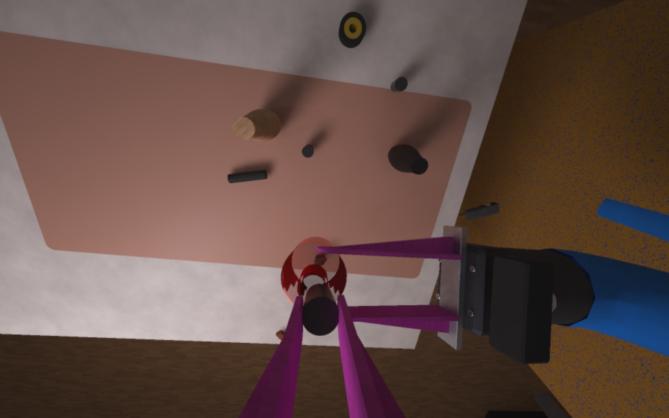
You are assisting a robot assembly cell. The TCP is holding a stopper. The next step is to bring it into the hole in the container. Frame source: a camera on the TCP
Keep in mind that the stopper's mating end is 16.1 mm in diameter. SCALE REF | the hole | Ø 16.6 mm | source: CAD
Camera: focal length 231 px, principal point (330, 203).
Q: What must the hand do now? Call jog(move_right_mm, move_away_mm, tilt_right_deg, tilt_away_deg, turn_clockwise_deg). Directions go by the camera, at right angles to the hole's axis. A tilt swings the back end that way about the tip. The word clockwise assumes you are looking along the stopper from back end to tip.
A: jog(-4.0, 2.2, -2, 0, 0)
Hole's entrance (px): (312, 287)
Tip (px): (319, 297)
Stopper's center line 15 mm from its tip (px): (320, 307)
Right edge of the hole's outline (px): (325, 288)
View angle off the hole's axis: 16°
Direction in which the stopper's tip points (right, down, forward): [-0.08, 0.06, 0.99]
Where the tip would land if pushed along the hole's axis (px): (319, 284)
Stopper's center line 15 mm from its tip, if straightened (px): (318, 307)
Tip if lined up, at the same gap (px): (311, 300)
